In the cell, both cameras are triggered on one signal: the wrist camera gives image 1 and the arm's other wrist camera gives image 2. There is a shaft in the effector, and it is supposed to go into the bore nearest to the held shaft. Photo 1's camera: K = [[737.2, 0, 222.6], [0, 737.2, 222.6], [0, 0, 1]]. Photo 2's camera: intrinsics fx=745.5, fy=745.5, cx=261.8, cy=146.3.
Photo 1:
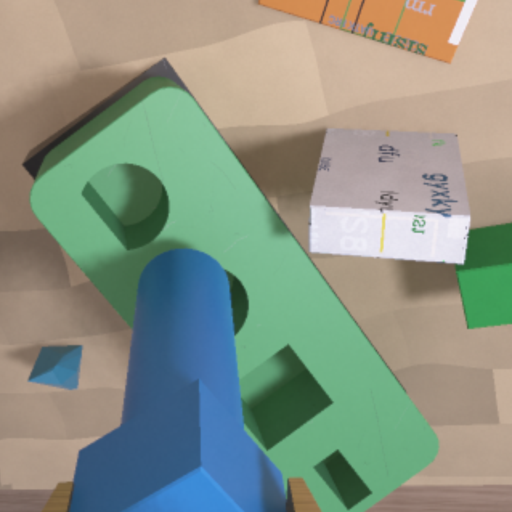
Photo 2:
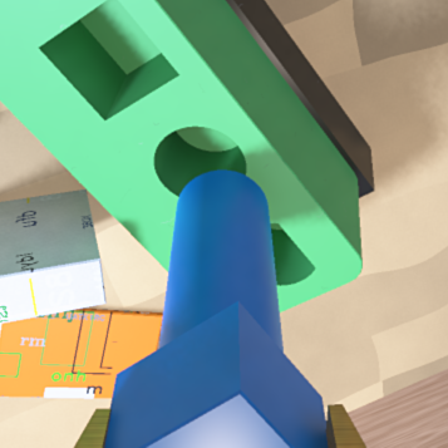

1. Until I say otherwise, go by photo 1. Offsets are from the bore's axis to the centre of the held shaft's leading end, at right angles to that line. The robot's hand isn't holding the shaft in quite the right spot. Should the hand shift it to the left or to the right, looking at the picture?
It should shift it to the right.

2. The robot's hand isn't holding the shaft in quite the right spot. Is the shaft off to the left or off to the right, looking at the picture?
It's off to the left.

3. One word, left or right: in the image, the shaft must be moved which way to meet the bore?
right

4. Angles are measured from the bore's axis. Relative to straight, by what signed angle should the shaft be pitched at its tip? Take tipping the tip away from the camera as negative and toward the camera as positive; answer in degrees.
-7°

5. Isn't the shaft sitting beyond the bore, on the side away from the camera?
No

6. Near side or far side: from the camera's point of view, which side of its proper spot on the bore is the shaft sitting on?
Near side

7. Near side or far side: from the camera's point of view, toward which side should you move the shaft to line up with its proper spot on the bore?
Far side

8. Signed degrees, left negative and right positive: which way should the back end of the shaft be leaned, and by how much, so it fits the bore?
+9°

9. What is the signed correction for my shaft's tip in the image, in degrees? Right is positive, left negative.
-9°
